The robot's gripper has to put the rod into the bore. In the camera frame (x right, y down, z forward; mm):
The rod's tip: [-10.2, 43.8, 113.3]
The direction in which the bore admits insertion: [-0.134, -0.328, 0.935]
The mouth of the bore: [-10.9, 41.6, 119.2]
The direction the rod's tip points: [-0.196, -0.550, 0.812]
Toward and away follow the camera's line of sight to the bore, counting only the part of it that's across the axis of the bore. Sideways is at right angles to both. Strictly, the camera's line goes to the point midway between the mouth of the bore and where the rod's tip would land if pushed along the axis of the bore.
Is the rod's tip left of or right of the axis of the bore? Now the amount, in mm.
0 mm
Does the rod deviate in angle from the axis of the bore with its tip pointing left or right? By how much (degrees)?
3.5 deg left
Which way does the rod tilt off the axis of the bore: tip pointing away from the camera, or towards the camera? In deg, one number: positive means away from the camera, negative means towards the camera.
-14.6
